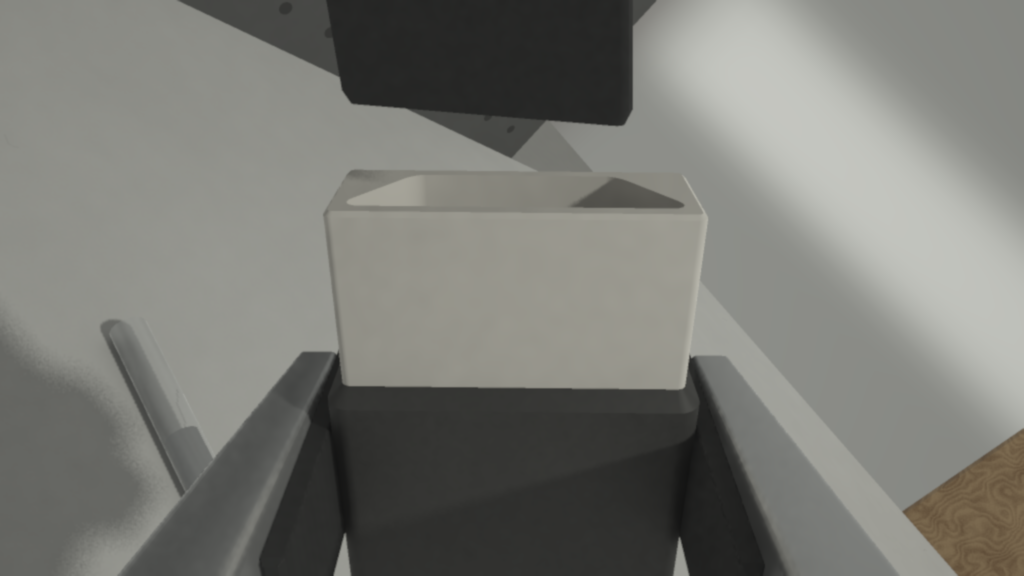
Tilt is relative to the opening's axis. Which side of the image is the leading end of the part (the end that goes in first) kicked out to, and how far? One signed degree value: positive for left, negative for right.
-4.6°
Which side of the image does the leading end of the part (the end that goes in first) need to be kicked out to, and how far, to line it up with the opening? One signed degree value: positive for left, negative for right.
4.6°
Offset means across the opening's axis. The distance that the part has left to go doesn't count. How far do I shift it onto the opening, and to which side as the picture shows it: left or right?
2.0 mm to the right
